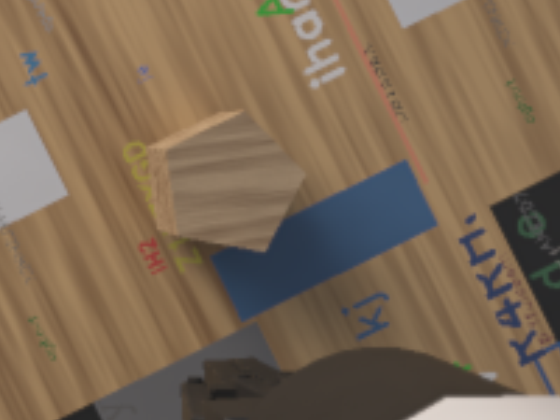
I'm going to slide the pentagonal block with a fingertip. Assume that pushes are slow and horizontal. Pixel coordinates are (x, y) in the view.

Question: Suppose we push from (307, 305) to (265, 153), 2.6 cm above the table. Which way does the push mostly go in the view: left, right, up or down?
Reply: up

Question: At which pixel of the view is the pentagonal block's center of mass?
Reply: (218, 182)

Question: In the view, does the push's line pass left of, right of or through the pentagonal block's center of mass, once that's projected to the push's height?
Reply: Right of it

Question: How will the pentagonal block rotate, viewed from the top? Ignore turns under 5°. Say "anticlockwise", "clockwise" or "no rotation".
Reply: anticlockwise
